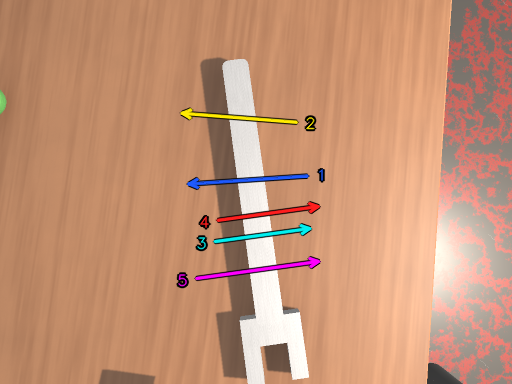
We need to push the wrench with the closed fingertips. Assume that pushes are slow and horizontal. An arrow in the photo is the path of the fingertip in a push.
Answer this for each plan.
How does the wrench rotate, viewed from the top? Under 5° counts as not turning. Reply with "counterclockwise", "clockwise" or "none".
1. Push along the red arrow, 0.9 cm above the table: clockwise
